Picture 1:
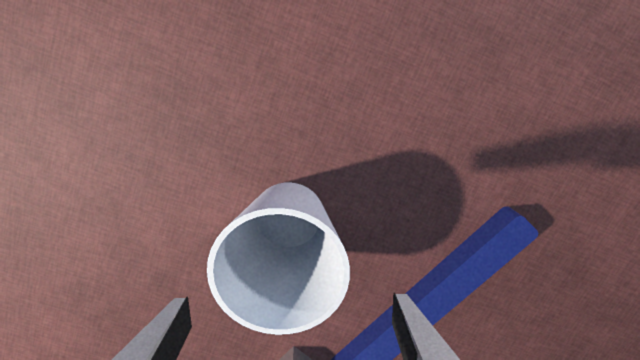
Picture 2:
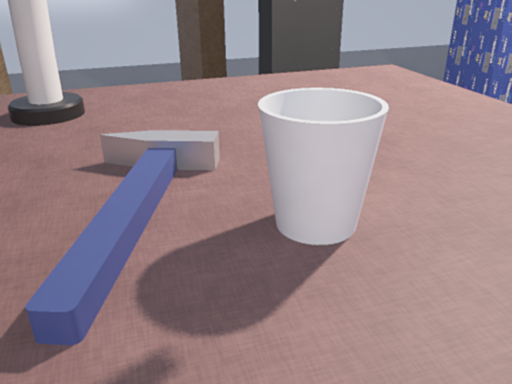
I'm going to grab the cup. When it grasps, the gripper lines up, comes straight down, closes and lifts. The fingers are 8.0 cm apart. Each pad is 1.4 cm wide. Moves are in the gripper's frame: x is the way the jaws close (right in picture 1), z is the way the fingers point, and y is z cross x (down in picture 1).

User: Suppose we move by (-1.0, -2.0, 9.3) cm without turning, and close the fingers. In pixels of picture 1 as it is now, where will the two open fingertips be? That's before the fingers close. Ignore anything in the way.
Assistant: (218, 190) and (346, 188)

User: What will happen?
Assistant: It slips out as the fingers close.

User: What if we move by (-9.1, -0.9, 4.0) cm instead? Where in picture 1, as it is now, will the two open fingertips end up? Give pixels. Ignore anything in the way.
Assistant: (27, 246) and (191, 244)

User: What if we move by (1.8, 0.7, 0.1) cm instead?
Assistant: (237, 324) and (434, 320)

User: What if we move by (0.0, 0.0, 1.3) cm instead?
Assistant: (199, 292) and (386, 289)

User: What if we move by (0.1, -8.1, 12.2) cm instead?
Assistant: (237, 87) and (360, 86)

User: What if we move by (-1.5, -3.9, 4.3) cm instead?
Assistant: (179, 185) and (347, 183)

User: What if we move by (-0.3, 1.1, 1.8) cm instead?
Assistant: (198, 308) and (376, 305)
